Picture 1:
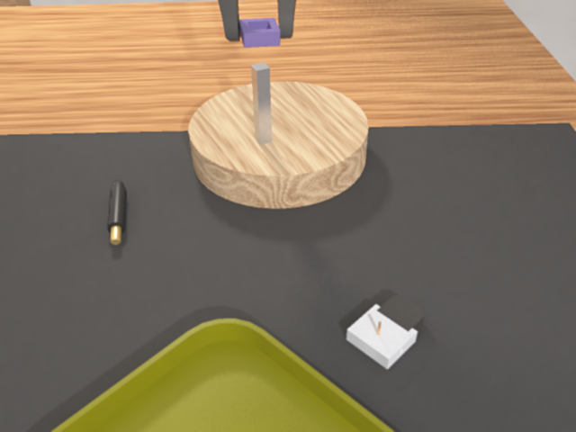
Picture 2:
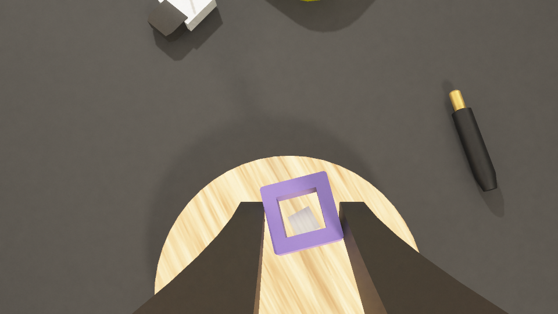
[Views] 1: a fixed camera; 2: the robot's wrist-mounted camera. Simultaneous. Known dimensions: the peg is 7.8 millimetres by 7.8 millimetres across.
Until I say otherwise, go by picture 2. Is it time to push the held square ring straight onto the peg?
No. Roll the held square ring 15 degrees counterclockwise, as seen from its top. Then push it straight on.

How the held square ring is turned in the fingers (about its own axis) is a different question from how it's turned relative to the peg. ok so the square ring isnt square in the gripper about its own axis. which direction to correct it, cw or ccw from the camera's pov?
cw
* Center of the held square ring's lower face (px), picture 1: [259, 39]
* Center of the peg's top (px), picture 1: [260, 66]
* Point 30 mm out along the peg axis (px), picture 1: [257, 12]
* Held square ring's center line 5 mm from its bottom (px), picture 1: [259, 30]
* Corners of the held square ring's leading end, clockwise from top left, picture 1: [239, 33], [274, 31], [280, 46], [243, 48]
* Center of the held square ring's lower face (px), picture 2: [302, 215]
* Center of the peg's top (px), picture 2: [303, 222]
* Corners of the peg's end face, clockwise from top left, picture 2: [287, 217], [308, 205], [320, 227], [299, 238]
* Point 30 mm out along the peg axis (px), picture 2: [302, 207]
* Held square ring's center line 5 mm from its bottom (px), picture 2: [301, 213]
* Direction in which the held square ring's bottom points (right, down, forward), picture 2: [0.10, 0.25, 0.96]
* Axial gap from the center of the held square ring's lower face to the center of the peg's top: 15 mm
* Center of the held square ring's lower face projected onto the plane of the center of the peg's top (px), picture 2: [303, 222]
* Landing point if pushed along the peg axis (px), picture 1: [260, 66]
